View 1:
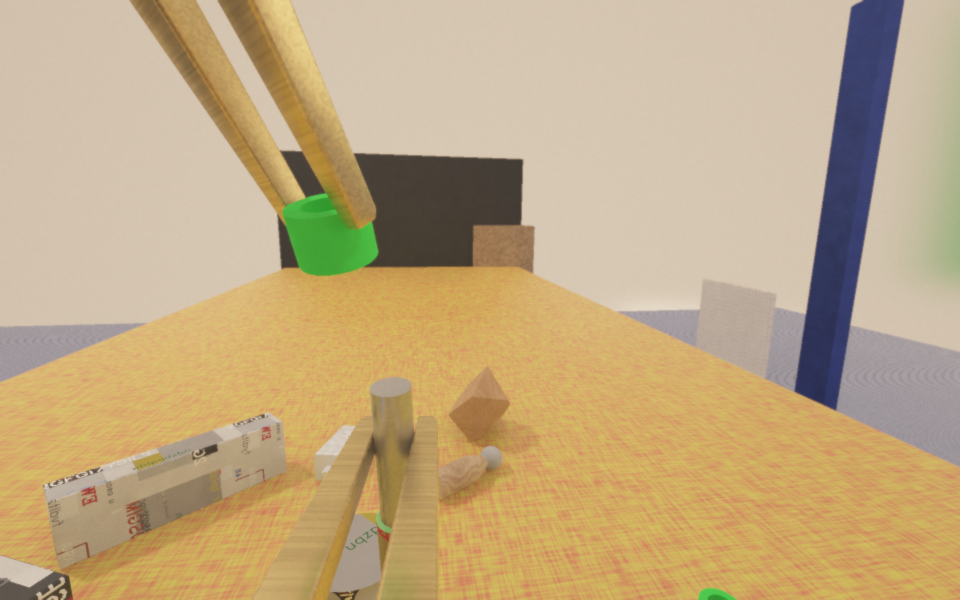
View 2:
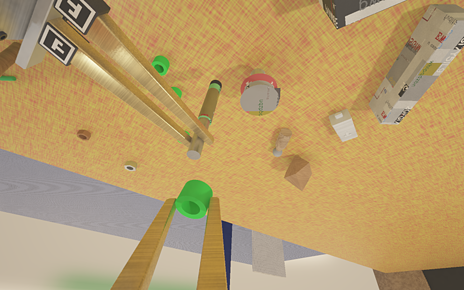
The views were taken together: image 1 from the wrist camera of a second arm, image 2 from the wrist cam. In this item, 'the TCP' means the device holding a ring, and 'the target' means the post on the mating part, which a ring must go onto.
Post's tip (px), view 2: [193, 155]
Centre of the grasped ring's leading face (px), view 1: [339, 259]
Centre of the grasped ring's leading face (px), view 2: [198, 190]

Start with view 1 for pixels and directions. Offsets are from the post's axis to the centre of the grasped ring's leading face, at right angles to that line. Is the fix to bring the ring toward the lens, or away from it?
Toward the lens, 7.0 mm.

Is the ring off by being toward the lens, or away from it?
Away from the lens, 7.0 mm.

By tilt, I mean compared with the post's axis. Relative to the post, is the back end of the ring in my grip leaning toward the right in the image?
No

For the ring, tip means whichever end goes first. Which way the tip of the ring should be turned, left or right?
It should be turned to the left.
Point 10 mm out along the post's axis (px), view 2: [189, 166]

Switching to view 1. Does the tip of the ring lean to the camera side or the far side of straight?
It leans to the far side, by 12°.
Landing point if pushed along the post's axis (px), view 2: [208, 152]
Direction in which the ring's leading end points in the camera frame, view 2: [0.19, -0.51, 0.83]
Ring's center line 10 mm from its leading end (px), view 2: [192, 203]
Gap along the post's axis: 29.7 mm
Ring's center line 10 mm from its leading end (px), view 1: [328, 216]
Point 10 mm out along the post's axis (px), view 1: [388, 347]
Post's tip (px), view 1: [390, 386]
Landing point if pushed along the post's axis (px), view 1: [351, 378]

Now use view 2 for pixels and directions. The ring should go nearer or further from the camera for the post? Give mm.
Further, 6.6 mm.

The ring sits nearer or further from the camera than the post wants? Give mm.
Nearer, 6.6 mm.
